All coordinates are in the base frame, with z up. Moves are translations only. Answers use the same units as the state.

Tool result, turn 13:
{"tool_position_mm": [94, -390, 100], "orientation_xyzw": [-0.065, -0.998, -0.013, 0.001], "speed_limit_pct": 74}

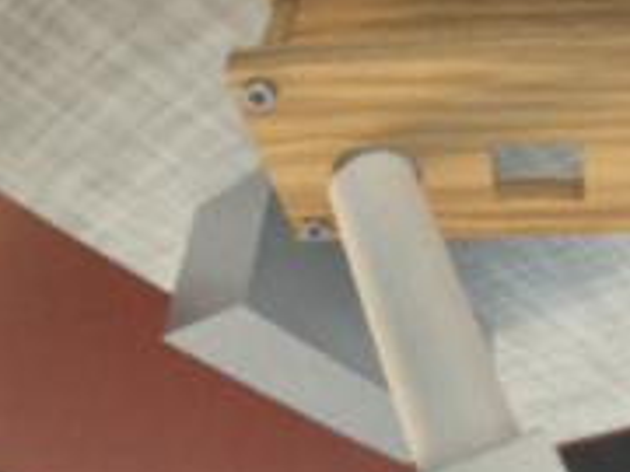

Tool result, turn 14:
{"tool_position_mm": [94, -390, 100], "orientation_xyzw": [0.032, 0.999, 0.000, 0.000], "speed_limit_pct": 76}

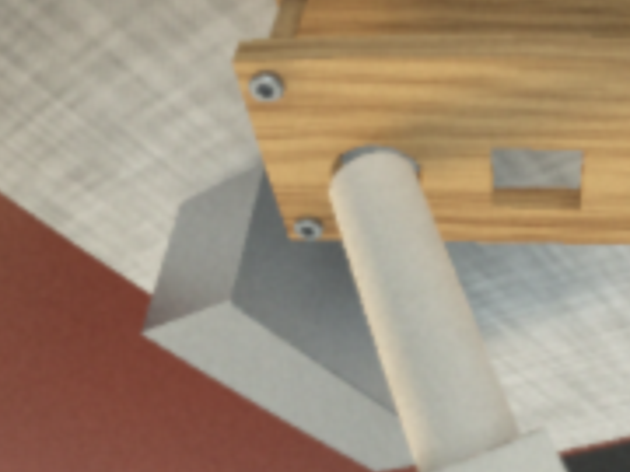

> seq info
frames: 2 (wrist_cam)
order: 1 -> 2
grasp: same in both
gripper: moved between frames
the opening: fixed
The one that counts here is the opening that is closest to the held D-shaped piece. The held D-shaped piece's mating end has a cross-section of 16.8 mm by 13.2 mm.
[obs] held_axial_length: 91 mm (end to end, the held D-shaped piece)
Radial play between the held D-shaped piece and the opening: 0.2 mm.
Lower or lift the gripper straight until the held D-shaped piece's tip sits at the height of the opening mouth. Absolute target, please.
[94, -390, 95]
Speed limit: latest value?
76%
